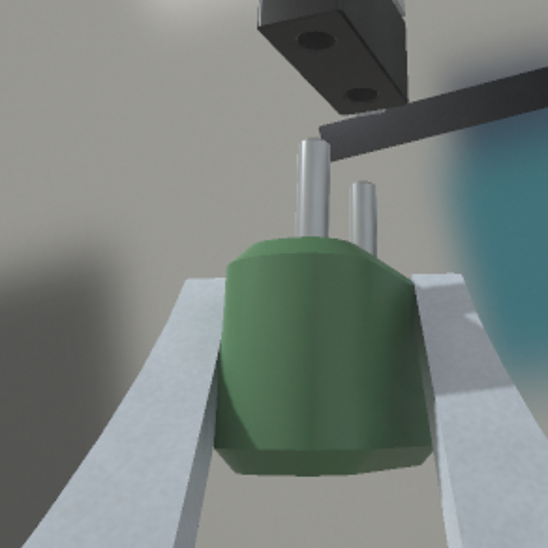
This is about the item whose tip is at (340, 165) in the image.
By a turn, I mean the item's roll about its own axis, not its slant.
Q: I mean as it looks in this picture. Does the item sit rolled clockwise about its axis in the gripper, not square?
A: No
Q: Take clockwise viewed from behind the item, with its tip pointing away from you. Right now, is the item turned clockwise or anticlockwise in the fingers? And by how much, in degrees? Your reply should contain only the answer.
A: 21.8 degrees anticlockwise
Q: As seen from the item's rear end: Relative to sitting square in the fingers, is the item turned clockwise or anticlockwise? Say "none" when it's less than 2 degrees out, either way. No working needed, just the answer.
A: Anticlockwise
